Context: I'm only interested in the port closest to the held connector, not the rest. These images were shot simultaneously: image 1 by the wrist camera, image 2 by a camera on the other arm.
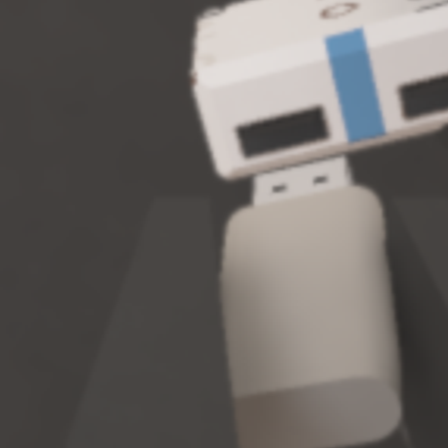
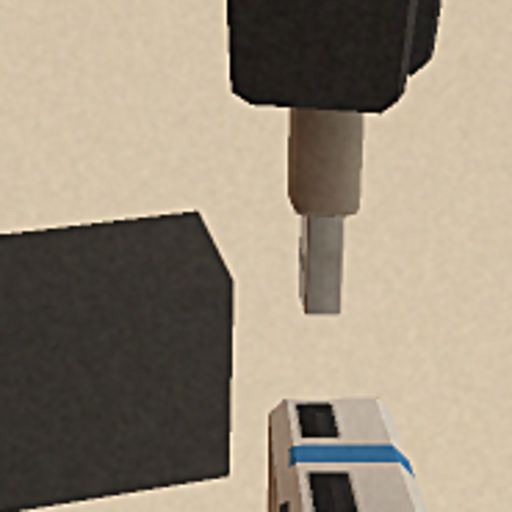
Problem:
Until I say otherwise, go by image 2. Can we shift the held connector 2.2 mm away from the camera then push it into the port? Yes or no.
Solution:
No. Tilt the held connector's tail end 3.0° towards the camera, pivoting on its leading end. Then make that move, and push it straight in.
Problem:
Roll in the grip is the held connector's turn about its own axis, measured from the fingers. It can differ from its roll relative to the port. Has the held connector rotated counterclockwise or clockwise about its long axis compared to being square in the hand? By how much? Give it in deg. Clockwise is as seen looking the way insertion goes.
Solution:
16.3° counterclockwise
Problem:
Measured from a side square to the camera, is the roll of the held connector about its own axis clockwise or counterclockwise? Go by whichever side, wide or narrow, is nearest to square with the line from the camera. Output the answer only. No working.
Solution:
Counterclockwise
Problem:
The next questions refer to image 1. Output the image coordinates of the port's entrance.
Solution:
(282, 132)
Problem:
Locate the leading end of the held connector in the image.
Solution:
(304, 180)
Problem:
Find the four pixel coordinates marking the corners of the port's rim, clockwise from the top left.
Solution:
(235, 127), (321, 106), (329, 138), (244, 158)
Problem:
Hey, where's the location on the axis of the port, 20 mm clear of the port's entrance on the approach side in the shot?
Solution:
(287, 191)
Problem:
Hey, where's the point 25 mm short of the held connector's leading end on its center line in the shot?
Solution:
(303, 275)
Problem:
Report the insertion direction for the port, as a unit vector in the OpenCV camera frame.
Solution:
[0.09, -0.45, 0.89]
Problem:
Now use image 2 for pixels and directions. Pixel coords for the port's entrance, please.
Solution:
(316, 420)
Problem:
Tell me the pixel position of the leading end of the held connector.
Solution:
(318, 304)
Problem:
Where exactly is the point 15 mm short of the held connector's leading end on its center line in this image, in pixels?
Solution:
(322, 179)
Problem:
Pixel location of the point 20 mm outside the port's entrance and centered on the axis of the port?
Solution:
(323, 273)
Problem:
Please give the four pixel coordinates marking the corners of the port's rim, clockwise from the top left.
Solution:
(295, 404), (331, 403), (339, 437), (301, 438)
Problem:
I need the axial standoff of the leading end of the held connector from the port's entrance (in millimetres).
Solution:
16.6
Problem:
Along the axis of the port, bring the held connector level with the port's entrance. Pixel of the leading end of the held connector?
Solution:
(313, 426)
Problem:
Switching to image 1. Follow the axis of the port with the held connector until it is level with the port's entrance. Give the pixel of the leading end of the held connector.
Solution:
(298, 132)
